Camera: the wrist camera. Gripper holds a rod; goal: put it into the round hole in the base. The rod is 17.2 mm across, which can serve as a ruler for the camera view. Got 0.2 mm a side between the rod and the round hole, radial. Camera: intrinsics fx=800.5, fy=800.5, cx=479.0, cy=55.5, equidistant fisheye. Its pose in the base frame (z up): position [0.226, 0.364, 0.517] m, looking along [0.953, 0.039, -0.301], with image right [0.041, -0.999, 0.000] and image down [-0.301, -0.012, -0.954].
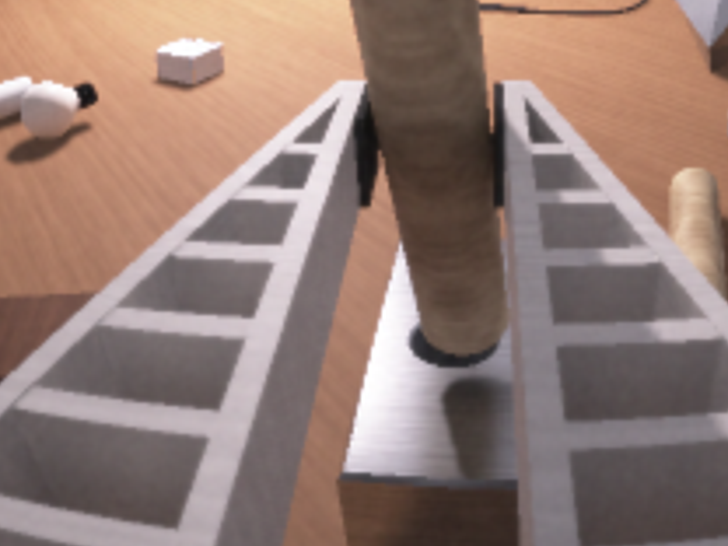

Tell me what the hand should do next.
Swing the rod's upper end 5° to the right and 18° away from the viewer, pivoting on its lower end. Shift the rod 2.4 mm to the left and 4.2 mm away from the viewer. Then slide it straight in.
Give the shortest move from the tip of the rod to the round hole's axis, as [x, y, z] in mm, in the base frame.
[4.1, 2.7, 0.0]
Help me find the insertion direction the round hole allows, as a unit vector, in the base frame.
[0.00, 0.00, -1.00]
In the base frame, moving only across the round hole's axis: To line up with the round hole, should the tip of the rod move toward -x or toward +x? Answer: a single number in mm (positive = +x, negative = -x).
4.1
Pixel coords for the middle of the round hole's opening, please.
(453, 339)
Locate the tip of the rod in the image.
(465, 323)
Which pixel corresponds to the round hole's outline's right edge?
(496, 338)
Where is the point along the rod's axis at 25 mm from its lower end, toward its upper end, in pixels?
(452, 241)
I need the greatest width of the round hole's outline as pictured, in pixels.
86
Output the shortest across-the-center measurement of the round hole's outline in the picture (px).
51
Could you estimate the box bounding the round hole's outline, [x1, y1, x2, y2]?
[411, 314, 496, 365]
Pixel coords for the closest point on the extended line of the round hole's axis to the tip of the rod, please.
(453, 311)
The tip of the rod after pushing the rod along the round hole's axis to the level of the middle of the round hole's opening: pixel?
(465, 351)
